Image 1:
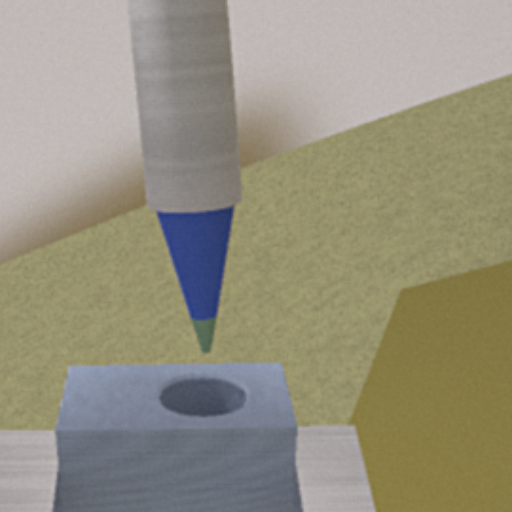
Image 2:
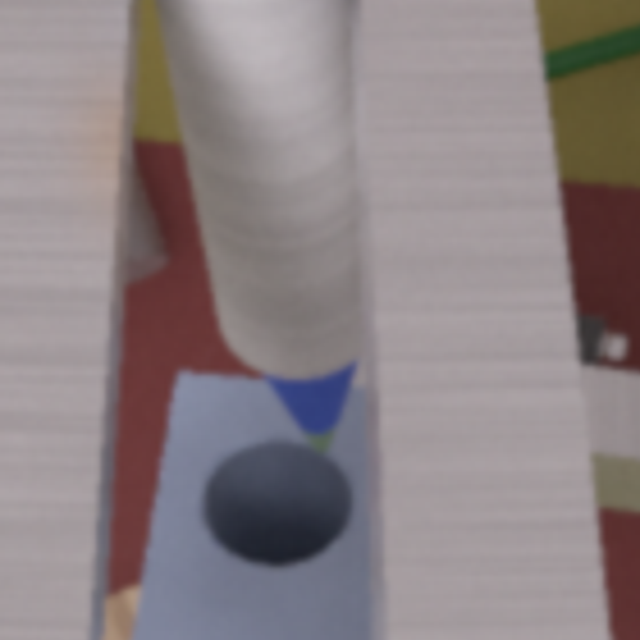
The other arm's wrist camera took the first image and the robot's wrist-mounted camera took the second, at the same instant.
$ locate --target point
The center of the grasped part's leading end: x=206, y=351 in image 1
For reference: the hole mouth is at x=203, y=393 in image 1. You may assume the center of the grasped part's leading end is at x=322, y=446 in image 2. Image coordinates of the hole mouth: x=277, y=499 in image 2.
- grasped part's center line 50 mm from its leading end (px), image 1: x=184, y=83
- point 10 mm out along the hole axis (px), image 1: x=203, y=348
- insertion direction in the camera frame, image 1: [0.03, 0.88, 0.47]
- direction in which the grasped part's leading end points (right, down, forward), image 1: [0.09, 0.91, 0.41]
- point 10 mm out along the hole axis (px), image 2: x=276, y=453
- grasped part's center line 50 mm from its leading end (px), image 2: x=284, y=186
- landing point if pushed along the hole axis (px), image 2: x=322, y=499
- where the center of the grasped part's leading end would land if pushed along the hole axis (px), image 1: x=206, y=406

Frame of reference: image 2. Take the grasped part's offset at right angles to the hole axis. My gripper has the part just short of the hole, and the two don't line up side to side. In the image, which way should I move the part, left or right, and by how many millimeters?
Left, 5.2 mm

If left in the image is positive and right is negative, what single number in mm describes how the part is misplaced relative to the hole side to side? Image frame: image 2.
-5.2 mm

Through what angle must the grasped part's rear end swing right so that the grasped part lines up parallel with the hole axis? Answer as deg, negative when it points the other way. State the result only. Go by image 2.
4.1

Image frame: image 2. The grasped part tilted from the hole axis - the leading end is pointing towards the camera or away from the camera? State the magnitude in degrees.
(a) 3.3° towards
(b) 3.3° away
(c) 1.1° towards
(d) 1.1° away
b

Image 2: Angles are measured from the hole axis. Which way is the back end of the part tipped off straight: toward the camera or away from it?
The back end is tipped toward the camera.

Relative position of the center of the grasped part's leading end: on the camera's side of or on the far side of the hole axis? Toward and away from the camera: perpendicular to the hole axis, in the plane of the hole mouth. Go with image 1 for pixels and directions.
camera's side

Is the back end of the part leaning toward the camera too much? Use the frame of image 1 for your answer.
No
